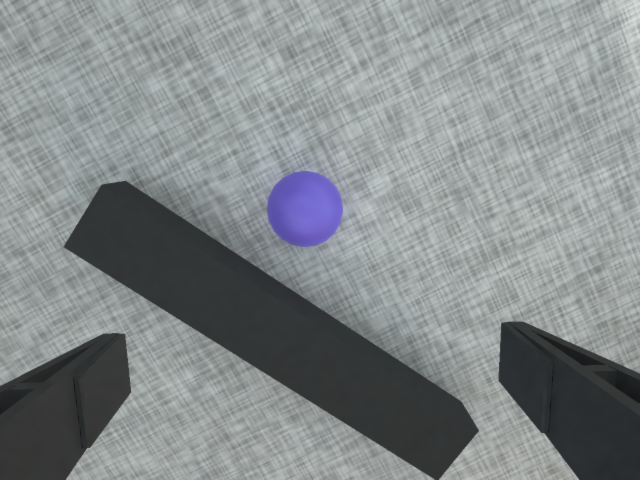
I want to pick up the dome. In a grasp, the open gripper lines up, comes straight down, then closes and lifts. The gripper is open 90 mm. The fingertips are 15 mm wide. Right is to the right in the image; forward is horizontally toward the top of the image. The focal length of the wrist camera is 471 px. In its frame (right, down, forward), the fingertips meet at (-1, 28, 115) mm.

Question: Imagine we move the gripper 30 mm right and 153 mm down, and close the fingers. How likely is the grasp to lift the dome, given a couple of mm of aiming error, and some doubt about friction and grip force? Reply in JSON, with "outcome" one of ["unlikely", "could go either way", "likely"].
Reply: {"outcome": "unlikely"}
